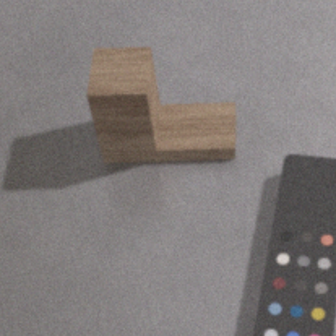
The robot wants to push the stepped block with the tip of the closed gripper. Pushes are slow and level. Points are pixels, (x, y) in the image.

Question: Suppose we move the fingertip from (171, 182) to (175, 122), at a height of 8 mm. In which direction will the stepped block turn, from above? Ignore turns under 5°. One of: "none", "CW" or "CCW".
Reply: CCW
